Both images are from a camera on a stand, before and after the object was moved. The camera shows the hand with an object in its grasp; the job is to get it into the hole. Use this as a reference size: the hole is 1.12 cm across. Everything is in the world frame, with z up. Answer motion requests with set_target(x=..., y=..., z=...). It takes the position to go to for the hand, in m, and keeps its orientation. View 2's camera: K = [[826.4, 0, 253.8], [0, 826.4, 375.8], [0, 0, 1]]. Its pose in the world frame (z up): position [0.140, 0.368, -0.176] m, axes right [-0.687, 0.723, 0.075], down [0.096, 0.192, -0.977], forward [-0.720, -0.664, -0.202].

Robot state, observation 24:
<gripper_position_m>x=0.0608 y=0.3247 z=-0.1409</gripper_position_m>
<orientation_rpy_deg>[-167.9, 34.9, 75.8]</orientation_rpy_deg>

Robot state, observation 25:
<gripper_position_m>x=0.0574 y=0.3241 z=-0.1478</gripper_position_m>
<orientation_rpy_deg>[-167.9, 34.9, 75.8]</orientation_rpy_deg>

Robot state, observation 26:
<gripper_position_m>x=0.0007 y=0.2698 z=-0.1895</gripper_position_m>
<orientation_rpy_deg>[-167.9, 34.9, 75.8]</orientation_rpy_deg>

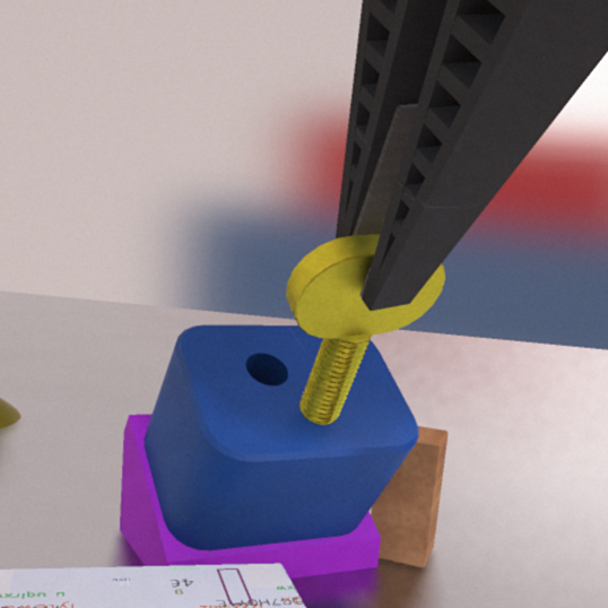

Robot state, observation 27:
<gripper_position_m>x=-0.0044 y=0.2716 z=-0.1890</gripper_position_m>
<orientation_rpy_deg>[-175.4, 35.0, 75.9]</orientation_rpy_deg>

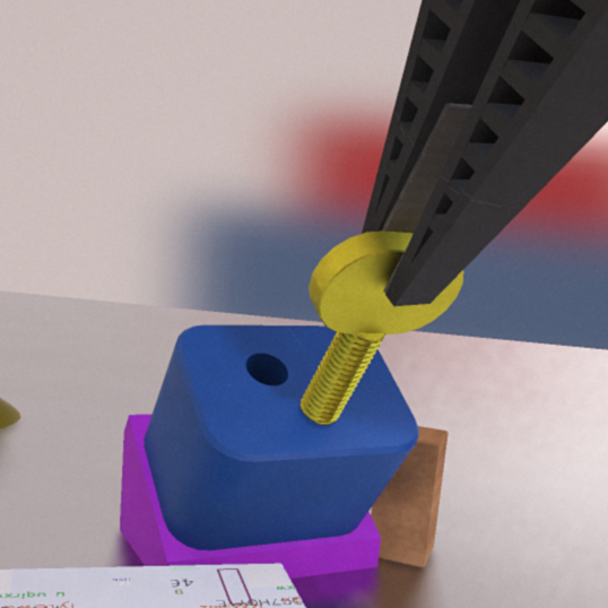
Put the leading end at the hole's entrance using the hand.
set_target(x=-0.0020, y=0.2561, z=-0.1817)

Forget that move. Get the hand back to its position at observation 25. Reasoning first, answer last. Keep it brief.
Now at x=-0.0044 y=0.2716 z=-0.1890
Move by x=0.0618 y=0.0525 z=0.0412
x: -0.0044 + 0.0618 = 0.0574
y: 0.2716 + 0.0525 = 0.3241
z: -0.1890 + 0.0412 = -0.1478
Answer: set_target(x=0.0574, y=0.3241, z=-0.1478)
